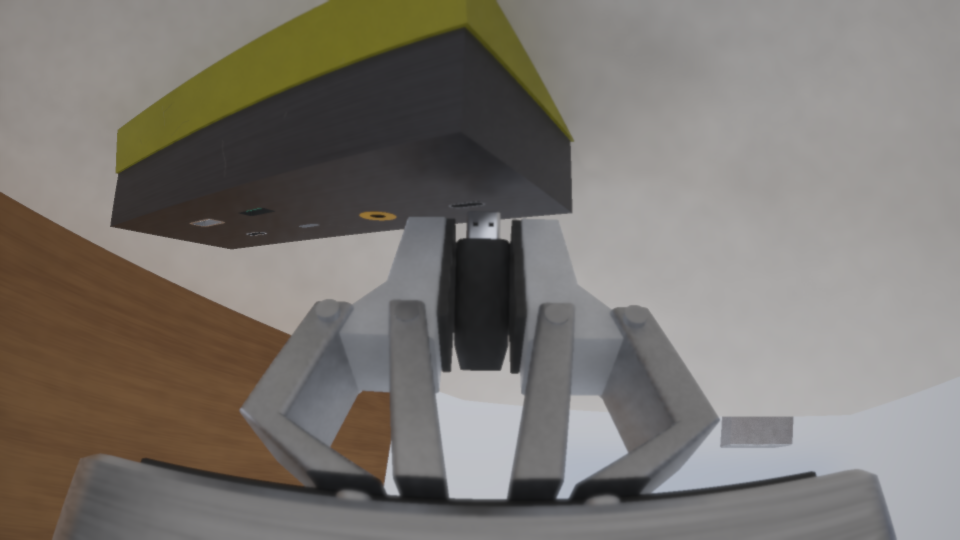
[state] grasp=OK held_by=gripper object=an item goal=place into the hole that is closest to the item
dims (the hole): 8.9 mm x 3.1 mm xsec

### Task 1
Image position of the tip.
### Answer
(483,212)
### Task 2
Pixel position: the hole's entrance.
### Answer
(466,204)
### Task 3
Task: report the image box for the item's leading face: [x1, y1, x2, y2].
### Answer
[466, 210, 500, 213]
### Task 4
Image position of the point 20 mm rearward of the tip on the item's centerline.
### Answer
(482,294)
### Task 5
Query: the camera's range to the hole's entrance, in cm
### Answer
12.6 cm
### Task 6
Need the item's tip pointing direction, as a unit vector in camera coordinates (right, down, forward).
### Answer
[0.02, -0.99, 0.12]
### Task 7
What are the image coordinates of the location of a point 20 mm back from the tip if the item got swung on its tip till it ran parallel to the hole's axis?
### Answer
(482,294)
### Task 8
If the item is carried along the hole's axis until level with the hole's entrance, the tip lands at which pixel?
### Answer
(483,200)
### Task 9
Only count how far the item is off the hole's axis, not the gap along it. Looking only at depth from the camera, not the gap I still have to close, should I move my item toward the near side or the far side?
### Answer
Toward the far side.
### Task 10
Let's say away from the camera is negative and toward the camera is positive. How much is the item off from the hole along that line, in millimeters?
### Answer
+5 mm
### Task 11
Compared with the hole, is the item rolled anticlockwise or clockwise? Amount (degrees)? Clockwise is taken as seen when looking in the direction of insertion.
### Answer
28° clockwise
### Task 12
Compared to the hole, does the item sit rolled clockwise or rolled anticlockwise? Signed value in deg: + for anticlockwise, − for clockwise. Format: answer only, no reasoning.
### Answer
-28
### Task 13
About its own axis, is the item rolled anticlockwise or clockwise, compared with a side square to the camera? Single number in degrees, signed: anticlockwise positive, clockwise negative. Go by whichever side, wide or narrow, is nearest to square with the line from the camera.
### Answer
0
